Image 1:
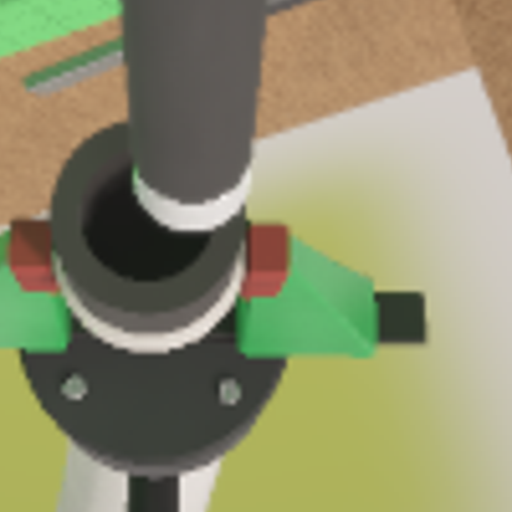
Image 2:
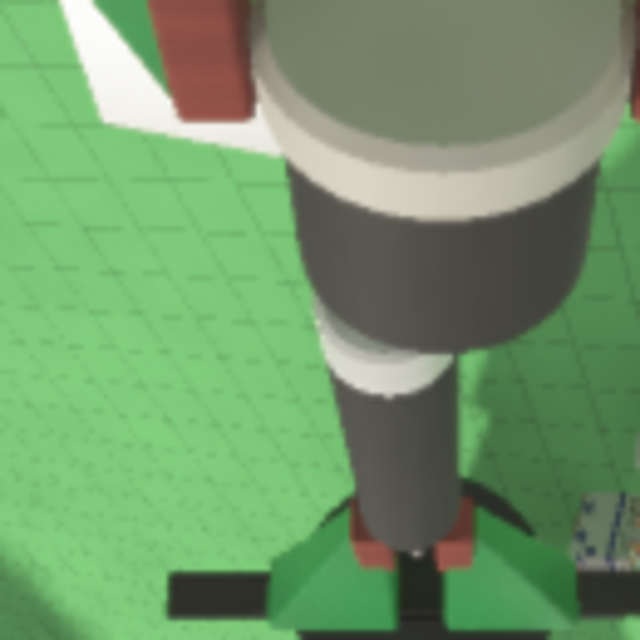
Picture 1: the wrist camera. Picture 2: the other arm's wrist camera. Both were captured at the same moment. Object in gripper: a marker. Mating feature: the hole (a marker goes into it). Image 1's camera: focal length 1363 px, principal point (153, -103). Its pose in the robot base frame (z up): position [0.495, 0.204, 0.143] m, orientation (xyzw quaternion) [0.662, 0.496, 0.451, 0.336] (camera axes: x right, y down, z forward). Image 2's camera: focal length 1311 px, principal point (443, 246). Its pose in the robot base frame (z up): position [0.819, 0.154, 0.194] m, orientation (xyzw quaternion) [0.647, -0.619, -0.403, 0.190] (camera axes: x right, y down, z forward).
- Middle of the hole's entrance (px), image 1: (147, 212)
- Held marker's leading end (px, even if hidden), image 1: (191, 177)
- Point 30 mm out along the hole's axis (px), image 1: (144, 164)
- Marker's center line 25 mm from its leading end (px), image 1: (192, 106)
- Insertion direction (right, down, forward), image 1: [0.01, 0.43, 0.90]
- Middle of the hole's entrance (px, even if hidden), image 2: (443, 229)
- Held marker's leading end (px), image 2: (385, 293)
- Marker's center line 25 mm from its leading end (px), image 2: (394, 374)
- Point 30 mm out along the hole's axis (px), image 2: (443, 370)
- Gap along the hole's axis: 15.4 mm
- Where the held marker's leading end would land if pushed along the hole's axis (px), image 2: (380, 215)
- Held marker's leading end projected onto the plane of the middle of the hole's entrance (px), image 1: (190, 201)
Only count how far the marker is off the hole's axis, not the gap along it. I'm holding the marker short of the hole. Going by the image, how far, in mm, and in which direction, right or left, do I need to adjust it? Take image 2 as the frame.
6.7 mm, right
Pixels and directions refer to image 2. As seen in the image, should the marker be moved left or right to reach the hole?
Right
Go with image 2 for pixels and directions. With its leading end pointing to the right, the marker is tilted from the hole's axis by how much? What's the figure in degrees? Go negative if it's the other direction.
-1
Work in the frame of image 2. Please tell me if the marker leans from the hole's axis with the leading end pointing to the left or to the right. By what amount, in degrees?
1° left
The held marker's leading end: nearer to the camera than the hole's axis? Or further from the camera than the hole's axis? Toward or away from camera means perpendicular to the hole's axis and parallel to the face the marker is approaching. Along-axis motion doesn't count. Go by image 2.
Further
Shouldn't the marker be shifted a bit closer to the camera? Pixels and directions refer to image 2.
Yes
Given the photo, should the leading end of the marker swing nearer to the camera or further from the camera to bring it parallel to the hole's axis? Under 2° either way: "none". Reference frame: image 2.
Further
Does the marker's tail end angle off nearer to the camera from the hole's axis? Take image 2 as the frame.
No
